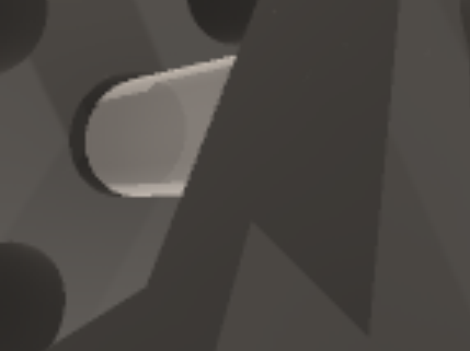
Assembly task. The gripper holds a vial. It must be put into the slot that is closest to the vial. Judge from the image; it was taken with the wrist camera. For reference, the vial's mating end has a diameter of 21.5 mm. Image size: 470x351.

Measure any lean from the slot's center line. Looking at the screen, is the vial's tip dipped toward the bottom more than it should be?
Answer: Yes
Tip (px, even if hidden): [139, 136]
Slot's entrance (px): [130, 133]
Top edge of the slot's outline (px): [135, 72]
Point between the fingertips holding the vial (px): [443, 73]
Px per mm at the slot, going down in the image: 5.4
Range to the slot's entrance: 19.4 cm
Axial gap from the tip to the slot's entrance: 0.28 cm
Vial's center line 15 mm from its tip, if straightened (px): [176, 136]
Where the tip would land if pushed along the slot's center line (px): [133, 136]
